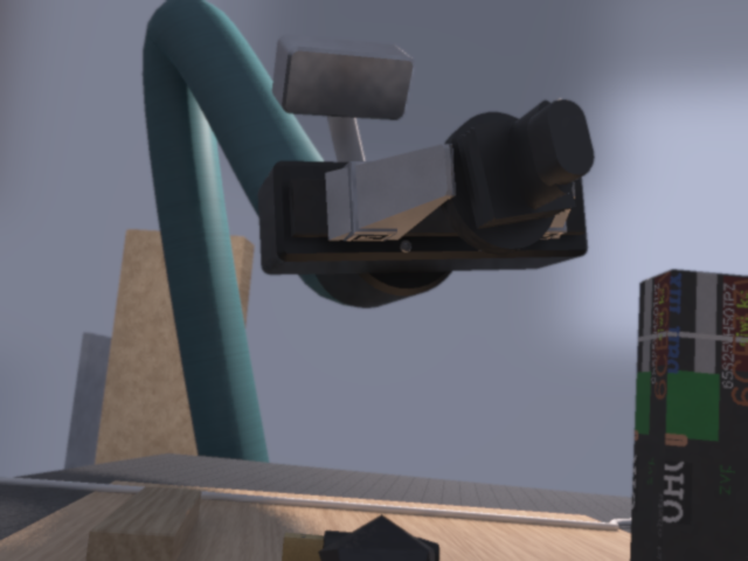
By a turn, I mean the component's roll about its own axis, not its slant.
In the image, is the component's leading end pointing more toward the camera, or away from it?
Toward
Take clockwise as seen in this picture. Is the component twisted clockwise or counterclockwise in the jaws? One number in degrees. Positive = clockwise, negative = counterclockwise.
-8
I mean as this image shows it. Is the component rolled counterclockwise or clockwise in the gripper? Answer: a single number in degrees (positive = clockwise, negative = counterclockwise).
-8
